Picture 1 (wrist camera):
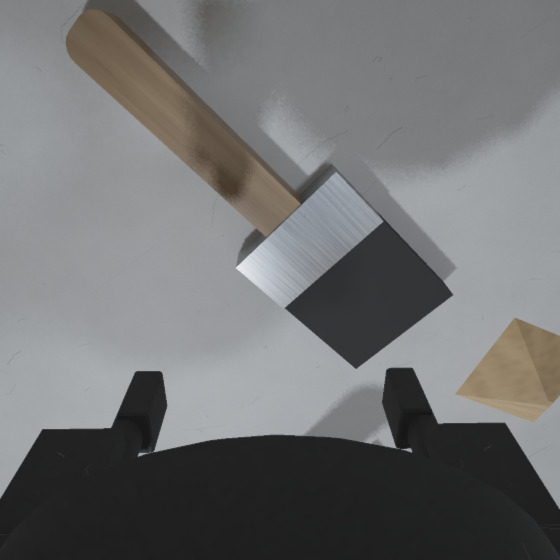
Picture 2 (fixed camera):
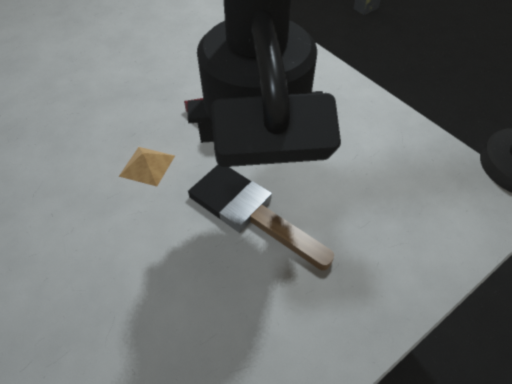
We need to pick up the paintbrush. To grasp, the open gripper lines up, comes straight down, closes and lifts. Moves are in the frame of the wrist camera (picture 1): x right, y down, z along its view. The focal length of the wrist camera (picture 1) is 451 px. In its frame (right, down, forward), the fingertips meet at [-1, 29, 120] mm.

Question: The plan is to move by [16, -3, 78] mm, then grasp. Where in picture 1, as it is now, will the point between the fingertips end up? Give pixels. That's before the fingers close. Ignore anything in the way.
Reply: [313, 337]

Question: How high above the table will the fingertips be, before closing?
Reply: 5 mm

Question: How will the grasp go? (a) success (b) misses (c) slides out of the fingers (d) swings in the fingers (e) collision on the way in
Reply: e

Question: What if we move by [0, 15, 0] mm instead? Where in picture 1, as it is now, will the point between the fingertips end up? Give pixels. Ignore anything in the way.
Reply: [274, 444]

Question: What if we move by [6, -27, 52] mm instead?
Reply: [291, 284]

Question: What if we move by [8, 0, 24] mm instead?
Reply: [301, 369]

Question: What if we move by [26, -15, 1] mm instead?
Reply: [371, 330]

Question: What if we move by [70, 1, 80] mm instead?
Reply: [433, 346]

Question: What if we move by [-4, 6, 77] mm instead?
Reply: [267, 358]

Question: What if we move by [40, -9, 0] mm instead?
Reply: [426, 351]

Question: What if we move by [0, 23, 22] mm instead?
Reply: [275, 442]
